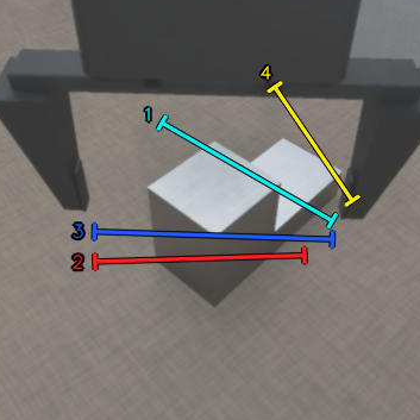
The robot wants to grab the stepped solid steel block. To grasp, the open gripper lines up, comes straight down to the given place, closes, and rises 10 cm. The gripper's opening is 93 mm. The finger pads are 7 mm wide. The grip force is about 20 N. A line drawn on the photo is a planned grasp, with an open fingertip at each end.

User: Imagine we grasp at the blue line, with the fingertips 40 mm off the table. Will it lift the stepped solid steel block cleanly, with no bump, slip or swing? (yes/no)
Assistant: no
